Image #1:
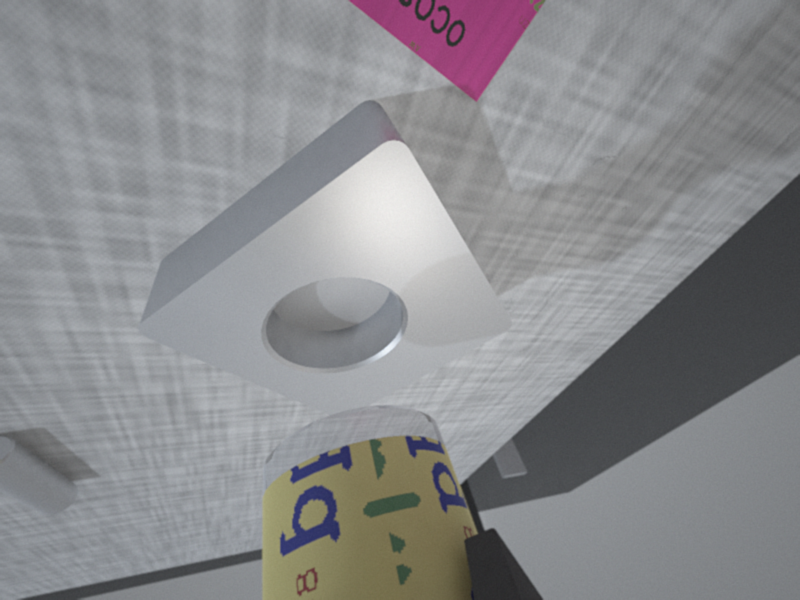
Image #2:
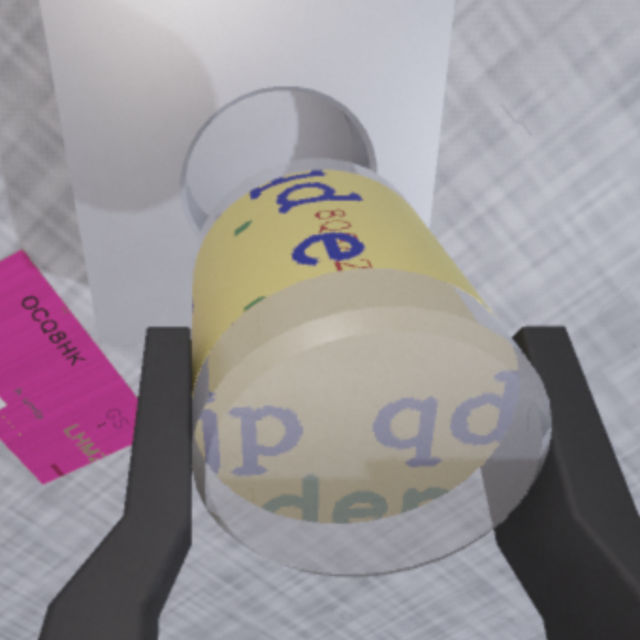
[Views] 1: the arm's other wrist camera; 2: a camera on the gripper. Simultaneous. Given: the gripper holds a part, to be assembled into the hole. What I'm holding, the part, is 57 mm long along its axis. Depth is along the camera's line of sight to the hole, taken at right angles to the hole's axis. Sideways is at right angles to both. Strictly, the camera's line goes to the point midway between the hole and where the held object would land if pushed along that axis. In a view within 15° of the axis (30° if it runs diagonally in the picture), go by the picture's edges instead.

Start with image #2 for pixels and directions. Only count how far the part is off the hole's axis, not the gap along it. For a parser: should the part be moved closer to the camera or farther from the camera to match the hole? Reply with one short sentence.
It should be moved closer to the camera.
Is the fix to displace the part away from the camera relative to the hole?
No
